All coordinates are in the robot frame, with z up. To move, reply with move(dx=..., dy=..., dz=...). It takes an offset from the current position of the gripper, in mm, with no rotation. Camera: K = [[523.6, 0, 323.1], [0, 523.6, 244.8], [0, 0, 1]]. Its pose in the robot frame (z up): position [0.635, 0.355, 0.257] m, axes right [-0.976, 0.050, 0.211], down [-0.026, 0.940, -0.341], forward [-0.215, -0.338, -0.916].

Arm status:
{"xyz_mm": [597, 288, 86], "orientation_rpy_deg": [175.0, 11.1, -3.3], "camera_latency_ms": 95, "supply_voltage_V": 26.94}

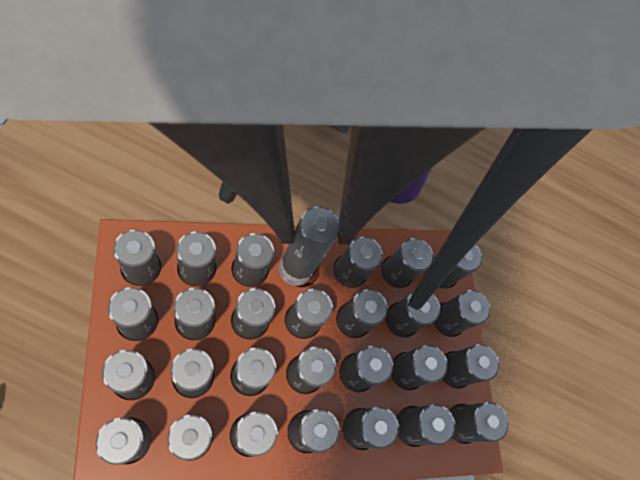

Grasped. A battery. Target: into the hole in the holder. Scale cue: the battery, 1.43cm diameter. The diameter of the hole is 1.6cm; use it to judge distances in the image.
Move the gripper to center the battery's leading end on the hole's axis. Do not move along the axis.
move(dx=-3, dy=-1, dz=0)
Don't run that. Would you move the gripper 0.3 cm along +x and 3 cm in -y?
move(dx=3, dy=-30, dz=0)
